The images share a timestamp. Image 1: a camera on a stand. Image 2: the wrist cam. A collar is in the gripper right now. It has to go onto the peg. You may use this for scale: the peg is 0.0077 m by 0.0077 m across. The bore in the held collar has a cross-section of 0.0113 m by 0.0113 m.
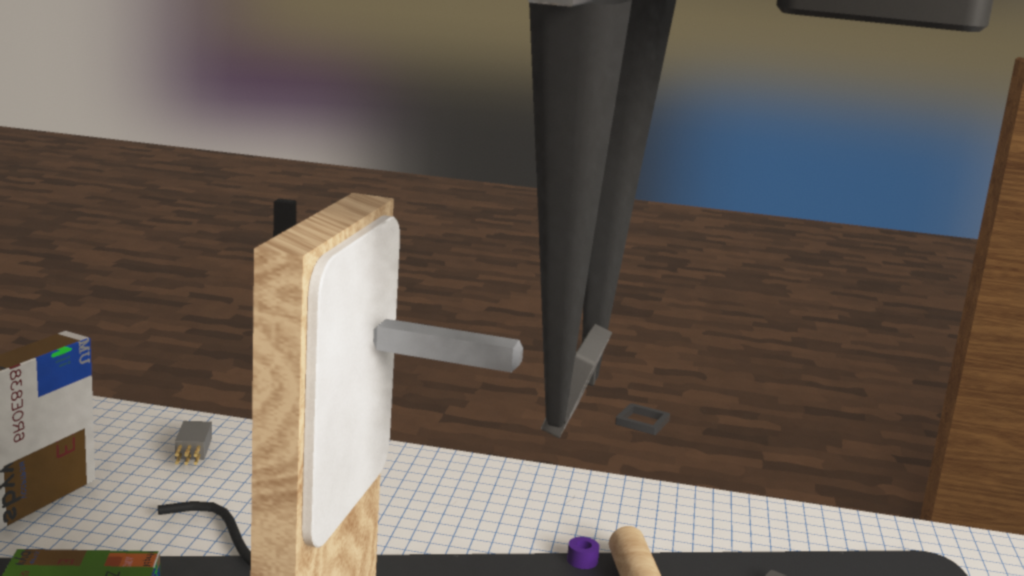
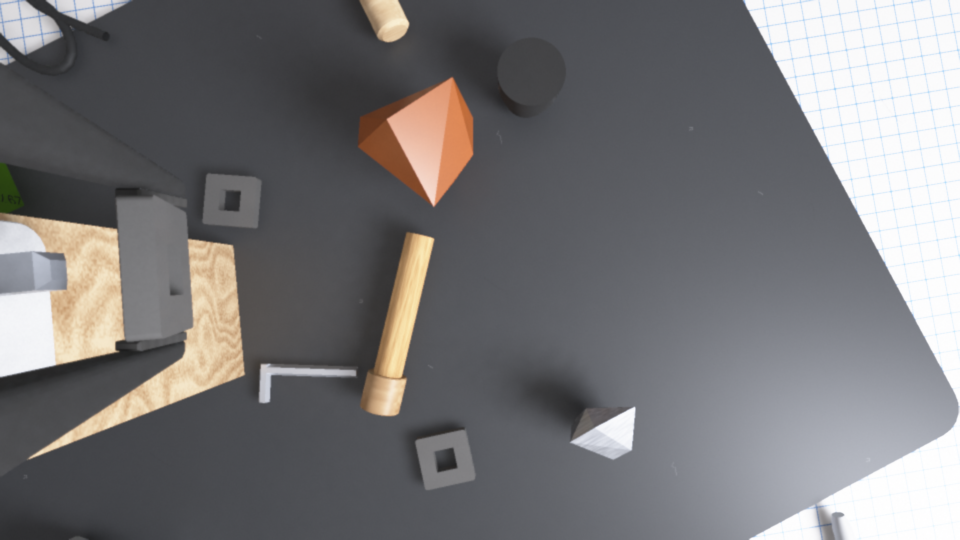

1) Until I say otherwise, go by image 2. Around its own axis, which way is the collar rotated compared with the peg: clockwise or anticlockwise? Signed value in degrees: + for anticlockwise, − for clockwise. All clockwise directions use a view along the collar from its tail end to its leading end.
1

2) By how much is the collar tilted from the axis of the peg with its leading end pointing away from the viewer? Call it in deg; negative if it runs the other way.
-18

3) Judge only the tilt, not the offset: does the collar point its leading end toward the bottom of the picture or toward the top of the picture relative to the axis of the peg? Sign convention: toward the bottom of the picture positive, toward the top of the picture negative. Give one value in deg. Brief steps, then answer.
Leading end at [142, 270]
10 mm back along its center line: [196, 267]
If it were straight, that would be at [190, 265]
The difference has a component of 2.4 px toward the bottom of the picture
At about 4.76 px/mm, that's 2.4 / 4.76 = 0.5 mm
Its tail end leans asin(0.5 / 10) = 3° that way, so its leading end points toward the top of the picture
Final answer: -3

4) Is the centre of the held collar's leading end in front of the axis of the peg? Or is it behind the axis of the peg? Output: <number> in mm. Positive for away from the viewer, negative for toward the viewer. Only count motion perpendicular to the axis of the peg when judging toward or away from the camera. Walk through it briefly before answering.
Image 2: leading end at [142, 270], peg at [58, 270]
Image 1: leading end at [567, 375], peg at [521, 357]
Let g be the gap along the axis, d the offset away from image 2's camera, and s the offset downward in image 2
s ≈ 1.7 mm
In image 2 it looks 13.3 mm out along the axis: 0.78 g + 0.63 d = 13.3
In image 1 it looks 3.1 mm across the axis (down is positive): 0.89 d + 0.45 s = 3.1
Solving: g = 14.9 mm, d = 2.6 mm
Final answer: 2.6

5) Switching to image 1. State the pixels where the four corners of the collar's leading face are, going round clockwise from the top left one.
[594, 322], [560, 395], [539, 430], [575, 353]

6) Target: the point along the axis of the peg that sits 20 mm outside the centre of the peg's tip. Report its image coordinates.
[586, 367]

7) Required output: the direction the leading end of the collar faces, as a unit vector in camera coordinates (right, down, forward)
[-0.89, -0.44, 0.12]

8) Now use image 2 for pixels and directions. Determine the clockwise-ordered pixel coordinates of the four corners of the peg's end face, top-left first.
[49, 259], [66, 260], [67, 280], [51, 280]

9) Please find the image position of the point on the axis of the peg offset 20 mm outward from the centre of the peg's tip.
[157, 260]

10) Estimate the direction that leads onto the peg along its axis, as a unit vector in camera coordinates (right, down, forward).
[-1.00, 0.10, 0.00]

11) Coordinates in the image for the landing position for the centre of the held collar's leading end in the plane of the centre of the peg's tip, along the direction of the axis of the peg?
[70, 277]

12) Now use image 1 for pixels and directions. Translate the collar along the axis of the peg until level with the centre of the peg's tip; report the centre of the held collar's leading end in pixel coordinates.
[519, 367]

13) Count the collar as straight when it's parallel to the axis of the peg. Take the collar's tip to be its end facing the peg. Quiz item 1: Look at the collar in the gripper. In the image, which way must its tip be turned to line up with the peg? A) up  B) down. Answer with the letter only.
B

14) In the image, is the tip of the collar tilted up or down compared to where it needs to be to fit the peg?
up
